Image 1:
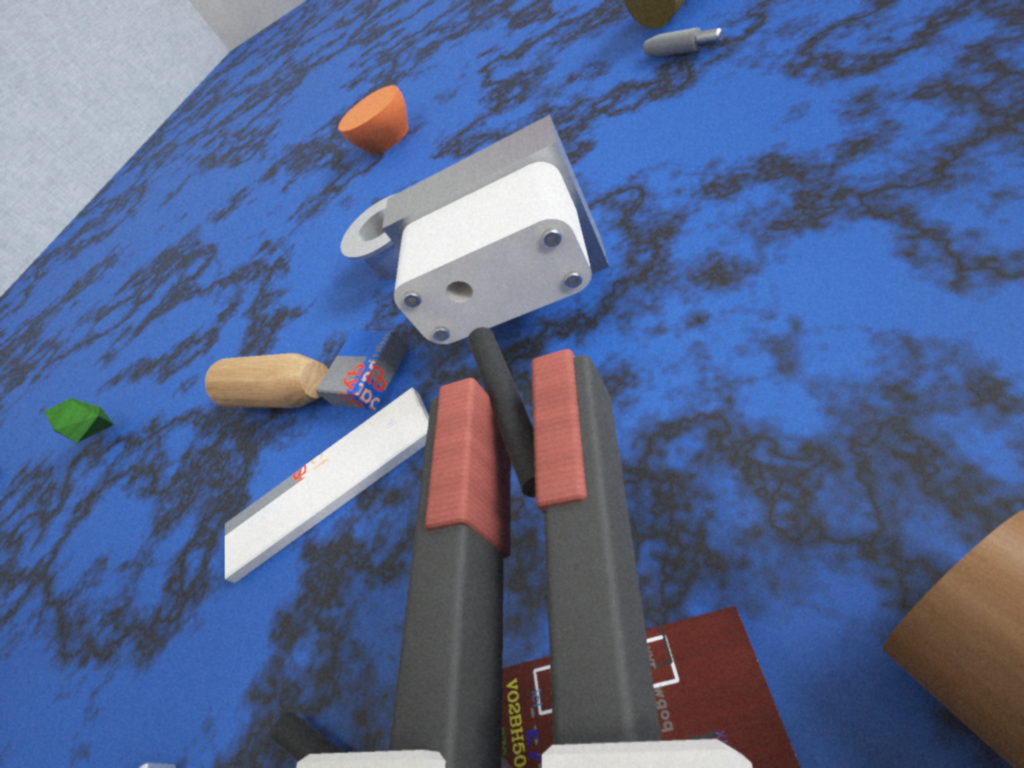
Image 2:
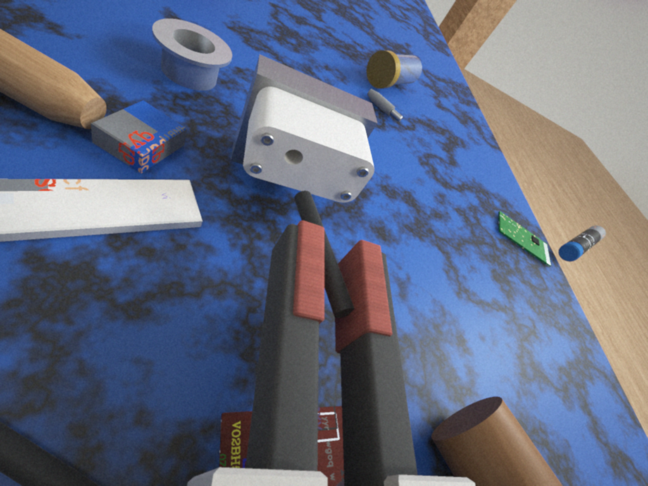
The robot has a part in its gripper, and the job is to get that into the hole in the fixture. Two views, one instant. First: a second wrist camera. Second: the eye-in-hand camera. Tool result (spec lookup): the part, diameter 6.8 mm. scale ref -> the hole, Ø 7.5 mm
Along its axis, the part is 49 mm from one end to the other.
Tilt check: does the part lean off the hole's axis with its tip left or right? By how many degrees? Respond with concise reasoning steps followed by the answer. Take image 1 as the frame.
Tip at [480, 338]
30 mm back along its center line: [512, 418]
If it were straight, that would be at [483, 434]
The difference has a component of 28.7 px right
At about 4.59 px/mm, that's 28.7 / 4.59 = 6.3 mm
Its tail end leans asin(6.3 / 30) = 12° that way, so its tip points left
Answer: 12° left
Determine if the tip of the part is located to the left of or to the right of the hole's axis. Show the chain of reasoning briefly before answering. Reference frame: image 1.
Tip at [480, 338], hole at [459, 291]
Gap along the axis ≈ 17.9 mm
Pushed straight in, it lands at [479, 293]
Its miss has a component of 20.1 px right
Scale that way ≈ 3.61 px/mm
Offset = 20.1 / 3.61 = 5.6 mm
Answer: Right
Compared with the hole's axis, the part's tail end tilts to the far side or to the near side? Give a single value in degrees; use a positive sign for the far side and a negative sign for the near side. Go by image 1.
-8
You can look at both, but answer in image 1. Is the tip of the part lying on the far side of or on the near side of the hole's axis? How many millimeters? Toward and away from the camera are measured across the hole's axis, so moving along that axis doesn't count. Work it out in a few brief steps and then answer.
Image 1: tip at [480, 338], hole at [459, 291]
Image 2: tip at [302, 196], hole at [293, 157]
Let g be the gap along the axis, d the offset away from image 1's camera, and s the offset to the right in image 1
s ≈ 5.6 mm
In image 1 it looks 11.5 mm out along the axis: 0.64 g + 0.77 d - 0.02 s = 11.5
In image 2 it looks 3.2 mm across the axis (right is positive): -0.77 d + 0.63 s = 3.2
Solving: g = 17.6 mm, d = 0.4 mm
Answer: 0.4 mm to the far side
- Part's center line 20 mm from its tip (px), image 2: [317, 238]
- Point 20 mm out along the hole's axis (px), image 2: [294, 192]
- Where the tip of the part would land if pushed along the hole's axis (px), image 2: [301, 166]
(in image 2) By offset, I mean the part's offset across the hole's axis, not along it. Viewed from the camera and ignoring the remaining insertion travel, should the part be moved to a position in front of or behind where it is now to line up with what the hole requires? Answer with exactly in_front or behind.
in_front
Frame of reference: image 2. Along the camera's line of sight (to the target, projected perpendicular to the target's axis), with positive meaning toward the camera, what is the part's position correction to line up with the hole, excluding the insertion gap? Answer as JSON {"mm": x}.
{"mm": 4.6}
